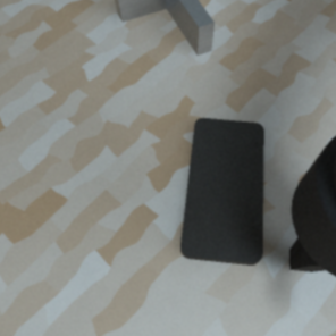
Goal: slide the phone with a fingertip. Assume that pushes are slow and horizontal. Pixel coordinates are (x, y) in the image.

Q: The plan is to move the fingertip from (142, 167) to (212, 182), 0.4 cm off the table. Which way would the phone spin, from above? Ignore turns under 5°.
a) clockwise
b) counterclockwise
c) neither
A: c
